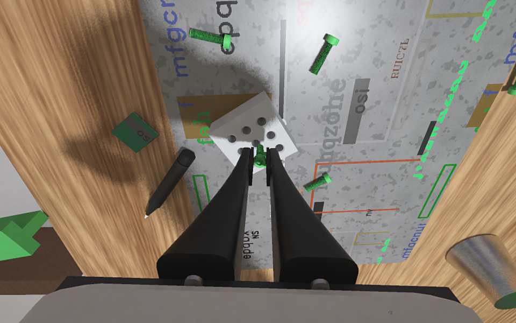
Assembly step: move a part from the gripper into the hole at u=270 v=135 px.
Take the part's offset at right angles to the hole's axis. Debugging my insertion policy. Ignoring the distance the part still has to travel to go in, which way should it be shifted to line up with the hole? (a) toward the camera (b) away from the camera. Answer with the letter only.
a

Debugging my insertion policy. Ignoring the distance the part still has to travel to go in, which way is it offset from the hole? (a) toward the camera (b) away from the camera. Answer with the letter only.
b

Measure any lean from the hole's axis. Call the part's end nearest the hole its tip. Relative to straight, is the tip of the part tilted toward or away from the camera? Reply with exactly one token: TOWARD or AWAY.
AWAY

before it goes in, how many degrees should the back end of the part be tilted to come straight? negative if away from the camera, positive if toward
-9°

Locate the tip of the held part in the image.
(260, 147)

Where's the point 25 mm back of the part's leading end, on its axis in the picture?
(259, 160)

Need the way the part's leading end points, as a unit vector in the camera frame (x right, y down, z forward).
[0.02, -0.43, 0.90]

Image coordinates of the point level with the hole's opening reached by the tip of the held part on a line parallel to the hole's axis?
(259, 142)

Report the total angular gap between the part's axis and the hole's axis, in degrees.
9 degrees
